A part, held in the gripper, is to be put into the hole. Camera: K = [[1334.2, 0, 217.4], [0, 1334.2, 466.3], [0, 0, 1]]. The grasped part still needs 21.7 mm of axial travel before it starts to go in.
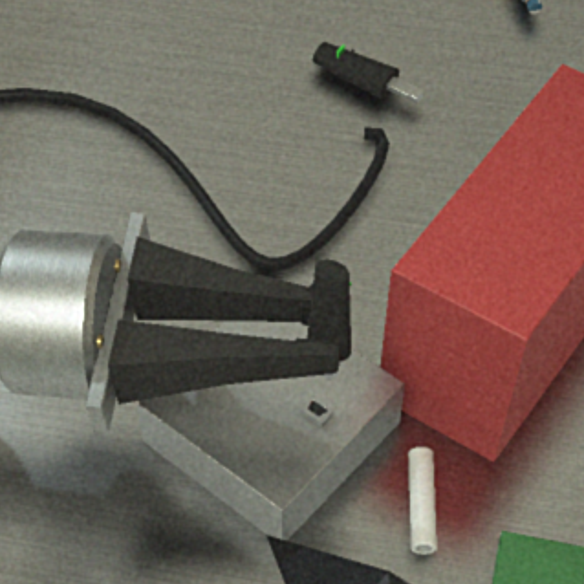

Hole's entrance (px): (316, 408)
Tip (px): (327, 374)
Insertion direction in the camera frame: [0.04, 0.51, 0.86]
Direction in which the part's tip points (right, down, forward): [0.04, 0.56, 0.82]
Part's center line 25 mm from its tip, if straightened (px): (330, 334)
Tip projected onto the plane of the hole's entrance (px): (326, 406)
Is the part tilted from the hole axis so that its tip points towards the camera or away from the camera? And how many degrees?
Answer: 4 degrees towards
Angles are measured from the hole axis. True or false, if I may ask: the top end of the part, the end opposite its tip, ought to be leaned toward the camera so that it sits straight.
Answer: True
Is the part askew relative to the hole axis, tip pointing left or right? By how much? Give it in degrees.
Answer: 0 degrees
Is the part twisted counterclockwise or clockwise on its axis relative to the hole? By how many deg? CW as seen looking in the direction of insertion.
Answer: Unclear from this view: probably between 21 degrees clockwise and 7 degrees counterclockwise. A closer look or another angle would help.
